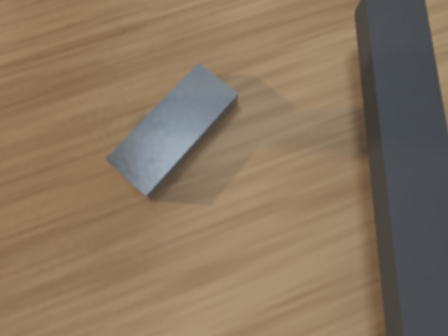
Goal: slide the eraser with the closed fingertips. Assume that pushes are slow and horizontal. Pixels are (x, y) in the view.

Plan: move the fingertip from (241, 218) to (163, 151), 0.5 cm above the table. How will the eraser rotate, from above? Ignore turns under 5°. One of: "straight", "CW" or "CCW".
CW
